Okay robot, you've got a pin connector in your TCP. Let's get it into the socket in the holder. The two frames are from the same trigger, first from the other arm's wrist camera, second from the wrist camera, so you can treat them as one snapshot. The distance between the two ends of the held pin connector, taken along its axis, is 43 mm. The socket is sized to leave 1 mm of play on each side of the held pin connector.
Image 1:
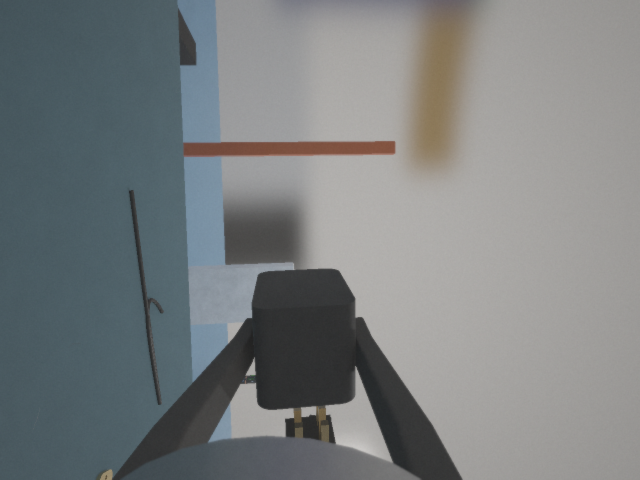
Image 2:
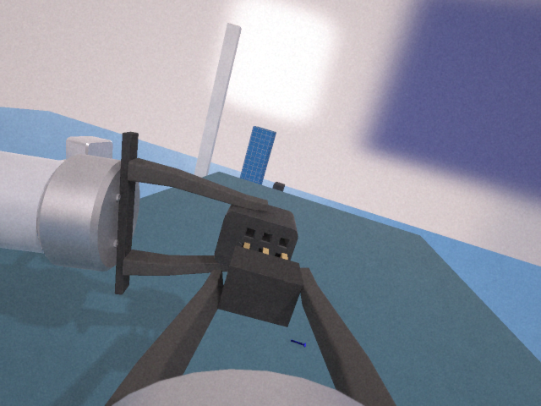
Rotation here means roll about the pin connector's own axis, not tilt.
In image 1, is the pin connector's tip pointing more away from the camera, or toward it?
Toward
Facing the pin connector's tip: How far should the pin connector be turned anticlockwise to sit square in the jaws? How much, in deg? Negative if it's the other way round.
-18.5
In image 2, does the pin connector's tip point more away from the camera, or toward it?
Away
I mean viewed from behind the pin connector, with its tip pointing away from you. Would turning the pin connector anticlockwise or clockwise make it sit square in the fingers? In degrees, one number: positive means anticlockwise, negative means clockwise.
+18.5
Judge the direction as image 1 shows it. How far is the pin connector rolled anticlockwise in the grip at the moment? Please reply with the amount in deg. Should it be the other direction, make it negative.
+18.5
